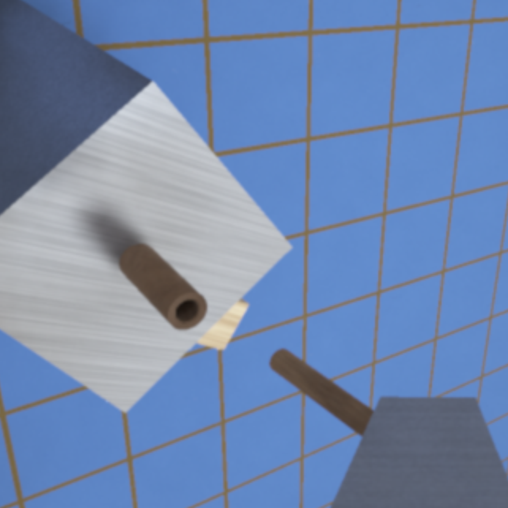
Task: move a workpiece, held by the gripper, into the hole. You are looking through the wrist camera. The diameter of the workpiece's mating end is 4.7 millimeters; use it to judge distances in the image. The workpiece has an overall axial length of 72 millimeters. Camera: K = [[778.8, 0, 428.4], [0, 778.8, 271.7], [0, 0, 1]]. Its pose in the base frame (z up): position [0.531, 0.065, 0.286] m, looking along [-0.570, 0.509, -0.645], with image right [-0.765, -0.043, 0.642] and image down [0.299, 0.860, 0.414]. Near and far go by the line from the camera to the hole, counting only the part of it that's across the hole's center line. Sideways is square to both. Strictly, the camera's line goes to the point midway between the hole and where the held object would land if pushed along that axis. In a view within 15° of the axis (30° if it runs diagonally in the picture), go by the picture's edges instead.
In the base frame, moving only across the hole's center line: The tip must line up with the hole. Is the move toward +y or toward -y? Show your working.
Move toward the bottom of the picture ≈ 5.7 mm, along [0.86, 0.51, 0.00]
Move further from the camera ≈ -1.3 mm, along [-0.51, 0.86, 0.00]
y: 5.7 × 0.51 + -1.3 × 0.86 = 1.8 mm
Answer: +y

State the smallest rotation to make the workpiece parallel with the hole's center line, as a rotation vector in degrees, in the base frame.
[-4, 4, 0]

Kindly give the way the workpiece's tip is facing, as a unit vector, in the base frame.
[0.06, 0.06, -1.00]

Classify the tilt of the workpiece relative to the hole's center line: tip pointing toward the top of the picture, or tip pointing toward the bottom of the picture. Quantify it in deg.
down, 5°

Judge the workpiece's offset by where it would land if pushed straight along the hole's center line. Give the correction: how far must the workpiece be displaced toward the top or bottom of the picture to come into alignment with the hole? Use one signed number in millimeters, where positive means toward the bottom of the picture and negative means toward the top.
+5.7 mm

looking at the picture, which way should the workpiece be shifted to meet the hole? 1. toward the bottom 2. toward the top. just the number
1

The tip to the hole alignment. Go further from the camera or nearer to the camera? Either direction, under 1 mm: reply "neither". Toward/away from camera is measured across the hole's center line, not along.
nearer

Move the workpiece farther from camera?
No
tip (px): [279, 359]
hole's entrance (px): [187, 311]
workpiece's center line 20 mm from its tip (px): [345, 407]
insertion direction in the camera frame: [-0.64, -0.41, 0.65]

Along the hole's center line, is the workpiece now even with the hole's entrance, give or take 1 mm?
no
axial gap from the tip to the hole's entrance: 28.0 mm
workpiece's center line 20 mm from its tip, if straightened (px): [339, 415]
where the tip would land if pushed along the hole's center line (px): [211, 295]
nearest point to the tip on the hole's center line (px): [254, 378]
